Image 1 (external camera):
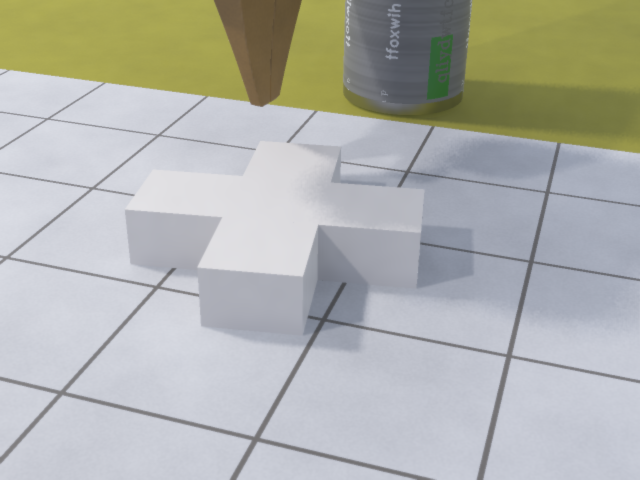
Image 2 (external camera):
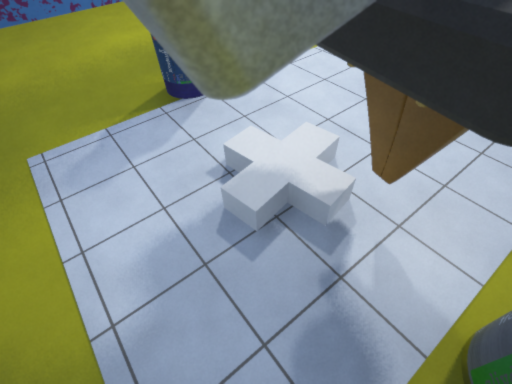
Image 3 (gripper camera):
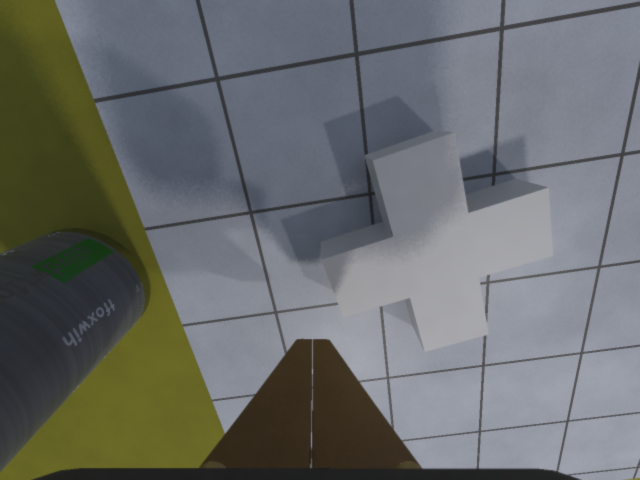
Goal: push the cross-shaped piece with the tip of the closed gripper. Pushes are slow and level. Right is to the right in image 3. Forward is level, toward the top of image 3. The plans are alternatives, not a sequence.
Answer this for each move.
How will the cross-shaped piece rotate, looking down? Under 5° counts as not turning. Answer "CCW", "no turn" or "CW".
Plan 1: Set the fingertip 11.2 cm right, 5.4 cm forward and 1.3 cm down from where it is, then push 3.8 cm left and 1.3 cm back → no turn
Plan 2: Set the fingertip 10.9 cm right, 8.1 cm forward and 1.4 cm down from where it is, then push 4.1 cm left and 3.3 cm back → no turn
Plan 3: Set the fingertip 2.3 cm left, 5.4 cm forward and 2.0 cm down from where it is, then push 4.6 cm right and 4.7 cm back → CCW
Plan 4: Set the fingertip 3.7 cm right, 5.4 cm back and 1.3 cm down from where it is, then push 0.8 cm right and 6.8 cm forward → CCW
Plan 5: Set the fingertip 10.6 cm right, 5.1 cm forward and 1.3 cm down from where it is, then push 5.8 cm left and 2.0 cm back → no turn
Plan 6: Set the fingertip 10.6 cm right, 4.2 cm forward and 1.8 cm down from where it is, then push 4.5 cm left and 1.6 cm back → CW
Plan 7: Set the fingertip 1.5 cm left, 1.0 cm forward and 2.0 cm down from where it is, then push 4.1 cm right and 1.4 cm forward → no turn
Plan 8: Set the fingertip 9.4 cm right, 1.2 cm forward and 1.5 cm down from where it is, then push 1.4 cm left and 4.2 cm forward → CCW
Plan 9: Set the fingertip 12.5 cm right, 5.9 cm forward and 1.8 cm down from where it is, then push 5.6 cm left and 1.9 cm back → no turn
